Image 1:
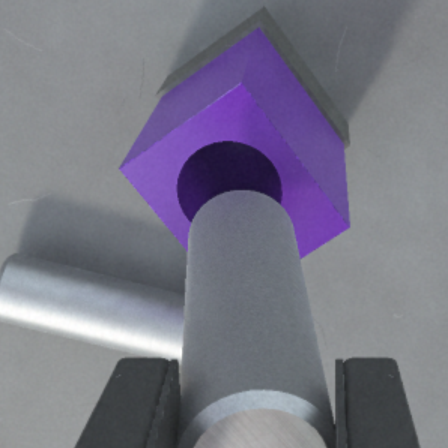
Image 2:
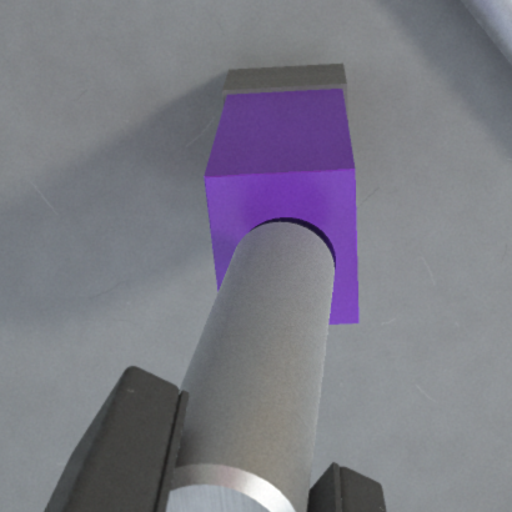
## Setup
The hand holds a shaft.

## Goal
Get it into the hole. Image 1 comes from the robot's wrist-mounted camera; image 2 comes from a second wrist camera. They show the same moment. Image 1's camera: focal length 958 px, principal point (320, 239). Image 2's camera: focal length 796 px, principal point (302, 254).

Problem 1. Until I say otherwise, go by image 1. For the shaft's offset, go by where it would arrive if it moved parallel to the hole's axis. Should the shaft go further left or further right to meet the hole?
left

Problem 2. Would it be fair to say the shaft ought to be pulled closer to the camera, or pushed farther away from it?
pulled

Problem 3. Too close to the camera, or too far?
Too far.

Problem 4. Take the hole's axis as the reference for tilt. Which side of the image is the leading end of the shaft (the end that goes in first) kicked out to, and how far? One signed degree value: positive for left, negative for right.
5.8°
